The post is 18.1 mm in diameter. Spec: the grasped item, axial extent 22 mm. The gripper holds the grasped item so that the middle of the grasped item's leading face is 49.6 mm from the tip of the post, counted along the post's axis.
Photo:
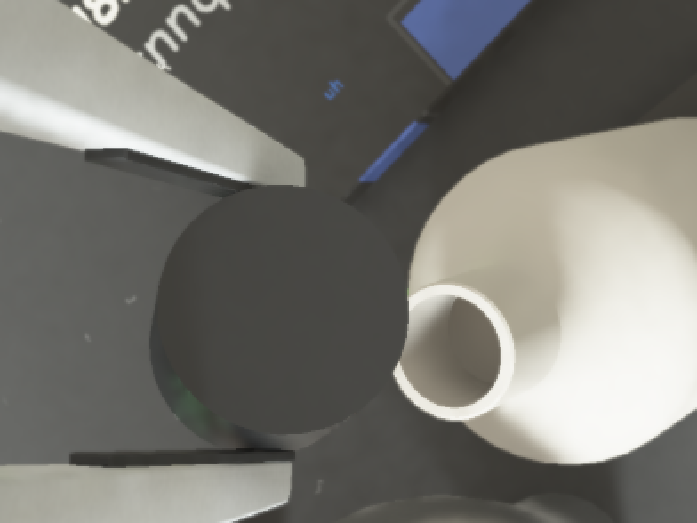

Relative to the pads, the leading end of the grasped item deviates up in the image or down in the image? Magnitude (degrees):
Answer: Down, 7 degrees

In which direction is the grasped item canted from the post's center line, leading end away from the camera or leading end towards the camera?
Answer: Away

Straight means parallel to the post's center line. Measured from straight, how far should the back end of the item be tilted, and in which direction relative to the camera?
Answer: 42°, away from the camera

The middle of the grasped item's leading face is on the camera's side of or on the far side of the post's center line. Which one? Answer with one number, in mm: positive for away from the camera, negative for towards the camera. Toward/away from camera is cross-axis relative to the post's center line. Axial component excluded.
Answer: -7
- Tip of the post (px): (448, 351)
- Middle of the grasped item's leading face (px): (260, 346)
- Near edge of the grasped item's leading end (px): (364, 315)
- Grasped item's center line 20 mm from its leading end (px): (282, 312)
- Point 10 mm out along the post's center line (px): (413, 366)
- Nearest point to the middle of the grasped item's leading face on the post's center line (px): (238, 439)
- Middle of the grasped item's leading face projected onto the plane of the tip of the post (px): (469, 275)
